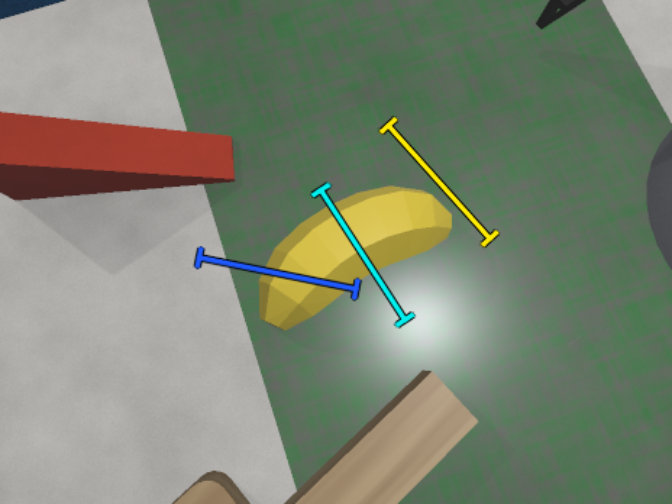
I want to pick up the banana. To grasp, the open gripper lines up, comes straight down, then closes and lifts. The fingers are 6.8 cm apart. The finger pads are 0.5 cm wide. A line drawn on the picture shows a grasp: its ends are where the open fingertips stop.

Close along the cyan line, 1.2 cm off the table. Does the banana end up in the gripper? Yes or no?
Yes
